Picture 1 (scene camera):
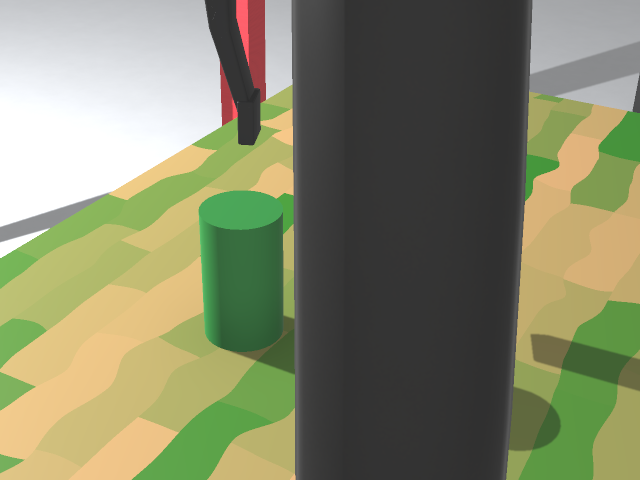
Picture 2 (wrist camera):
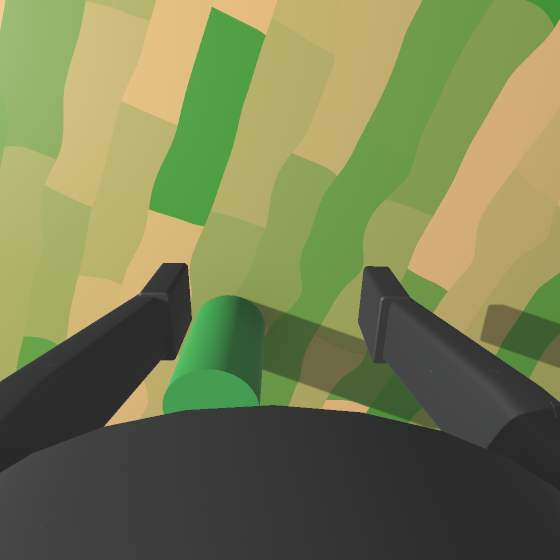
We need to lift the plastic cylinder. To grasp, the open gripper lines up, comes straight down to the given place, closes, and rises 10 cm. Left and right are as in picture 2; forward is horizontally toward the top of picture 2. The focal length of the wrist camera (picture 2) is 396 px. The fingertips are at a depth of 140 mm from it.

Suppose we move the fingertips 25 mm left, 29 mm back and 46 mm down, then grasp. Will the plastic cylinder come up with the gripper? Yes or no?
No
